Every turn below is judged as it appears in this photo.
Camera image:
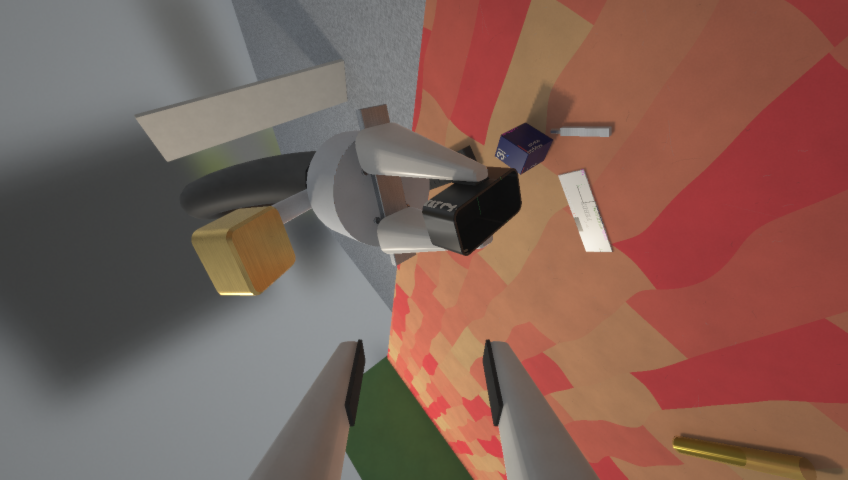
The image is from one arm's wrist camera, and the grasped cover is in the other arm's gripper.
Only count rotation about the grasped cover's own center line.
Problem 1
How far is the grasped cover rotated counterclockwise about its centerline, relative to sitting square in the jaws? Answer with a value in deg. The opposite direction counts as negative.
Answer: 8
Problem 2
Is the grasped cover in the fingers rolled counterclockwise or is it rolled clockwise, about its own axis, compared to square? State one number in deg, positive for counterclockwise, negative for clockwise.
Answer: 8
